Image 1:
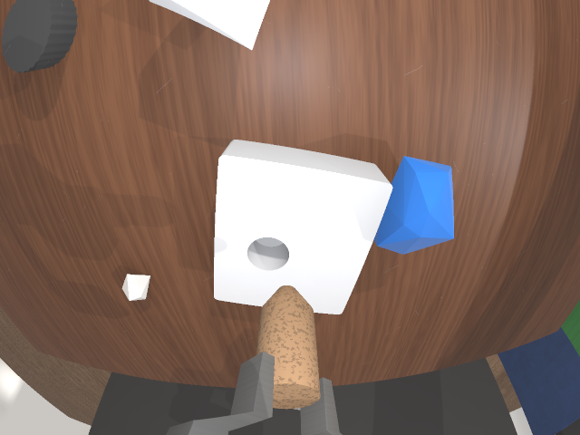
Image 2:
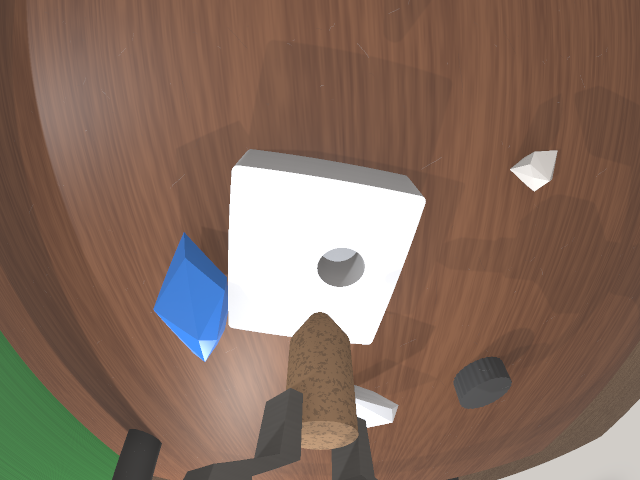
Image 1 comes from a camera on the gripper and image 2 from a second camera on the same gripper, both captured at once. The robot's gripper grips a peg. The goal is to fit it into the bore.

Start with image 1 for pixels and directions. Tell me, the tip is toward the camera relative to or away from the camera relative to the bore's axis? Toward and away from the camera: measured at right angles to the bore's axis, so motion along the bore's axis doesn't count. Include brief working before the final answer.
Image 1: tip at (286,292), bore at (268,254)
Image 2: tip at (319,320), bore at (341,268)
Let g be the gap along the axis, d the offset away from image 1's camera, and s the offset to the right in image 1
s ≈ 11.3 mm
In image 1 it looks 17.9 mm out along the axis: 0.62 g + 0.79 d - 0.04 s = 17.9
In image 2 it looks 22.2 mm out along the axis: 0.58 g - 0.8 d - 0.16 s = 22.2
Solving: g = 35.3 mm, d = -4.4 mm
Final answer: Toward
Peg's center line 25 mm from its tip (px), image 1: (286,332)
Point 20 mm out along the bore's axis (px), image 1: (266,276)
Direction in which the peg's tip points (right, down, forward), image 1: [0.00, -0.52, 0.85]
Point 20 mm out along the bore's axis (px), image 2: (343,292)
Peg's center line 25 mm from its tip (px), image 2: (320,364)
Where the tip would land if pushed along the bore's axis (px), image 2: (319,273)
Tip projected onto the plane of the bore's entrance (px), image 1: (287,250)
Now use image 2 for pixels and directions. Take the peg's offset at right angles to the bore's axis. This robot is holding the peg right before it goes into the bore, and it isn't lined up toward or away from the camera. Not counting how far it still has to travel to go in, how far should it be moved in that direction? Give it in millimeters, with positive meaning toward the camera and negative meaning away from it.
+2.8 mm
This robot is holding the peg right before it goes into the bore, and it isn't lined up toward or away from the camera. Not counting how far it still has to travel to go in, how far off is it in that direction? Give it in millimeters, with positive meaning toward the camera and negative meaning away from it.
-2.8 mm
